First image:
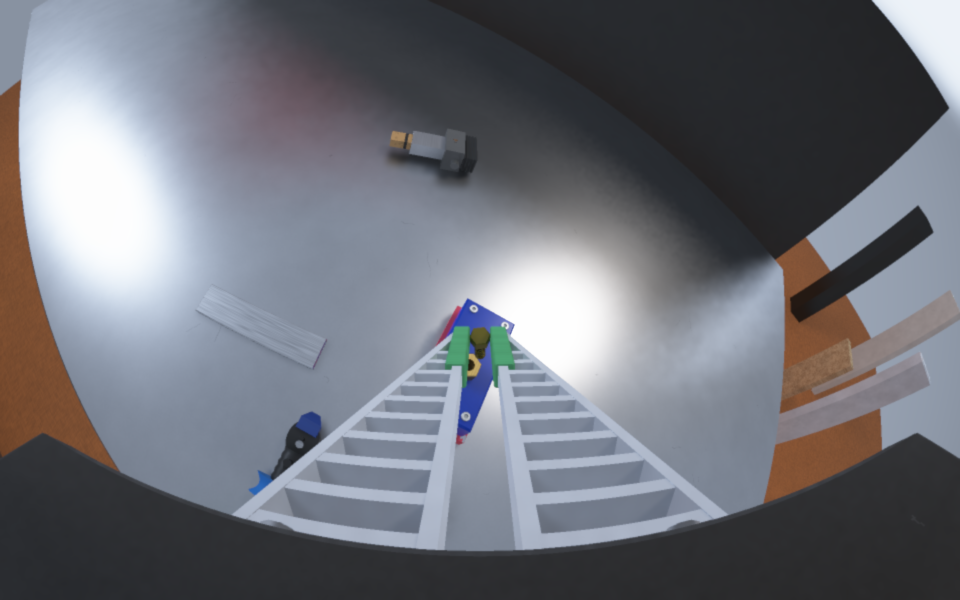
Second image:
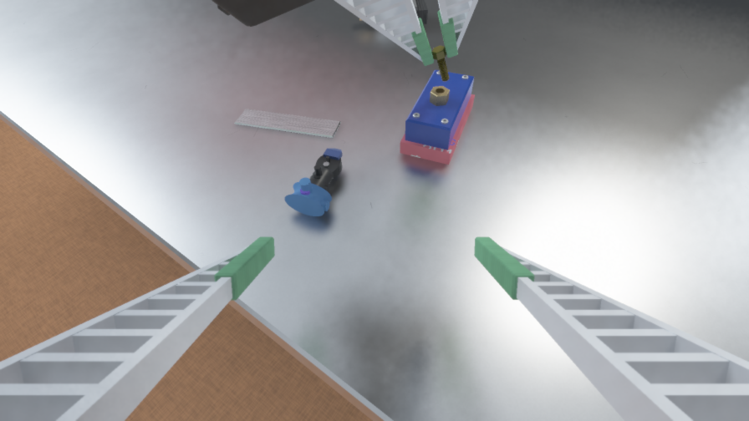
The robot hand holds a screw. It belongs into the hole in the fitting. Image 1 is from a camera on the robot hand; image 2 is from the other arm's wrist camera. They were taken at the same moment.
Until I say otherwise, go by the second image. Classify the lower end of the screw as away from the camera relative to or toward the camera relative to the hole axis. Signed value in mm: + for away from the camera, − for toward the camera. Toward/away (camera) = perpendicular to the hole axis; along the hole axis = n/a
3.9
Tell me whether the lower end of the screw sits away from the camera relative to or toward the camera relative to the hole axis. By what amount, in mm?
Away, 3.9 mm
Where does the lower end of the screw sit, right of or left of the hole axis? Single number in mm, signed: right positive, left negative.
2.9
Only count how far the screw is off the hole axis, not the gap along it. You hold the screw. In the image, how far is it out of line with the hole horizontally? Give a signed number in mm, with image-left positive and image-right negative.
-2.9 mm
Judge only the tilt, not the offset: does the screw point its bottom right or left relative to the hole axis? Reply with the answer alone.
Right
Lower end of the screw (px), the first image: (480, 354)
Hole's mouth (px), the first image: (468, 364)
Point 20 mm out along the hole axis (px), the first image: (482, 350)
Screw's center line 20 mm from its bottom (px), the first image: (480, 337)
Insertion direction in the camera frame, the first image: [-0.31, 0.45, 0.83]
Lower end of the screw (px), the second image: (445, 79)
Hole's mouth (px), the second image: (440, 90)
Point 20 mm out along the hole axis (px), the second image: (443, 61)
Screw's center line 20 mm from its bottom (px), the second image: (438, 51)
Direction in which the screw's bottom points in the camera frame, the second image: [0.35, 0.60, 0.72]
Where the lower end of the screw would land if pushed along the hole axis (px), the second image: (444, 87)
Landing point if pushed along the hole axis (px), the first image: (476, 358)
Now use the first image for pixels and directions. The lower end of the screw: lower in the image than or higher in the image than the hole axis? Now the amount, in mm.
Higher, 3.3 mm
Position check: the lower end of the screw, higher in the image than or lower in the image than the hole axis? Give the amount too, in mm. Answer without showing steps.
Higher, 3.3 mm
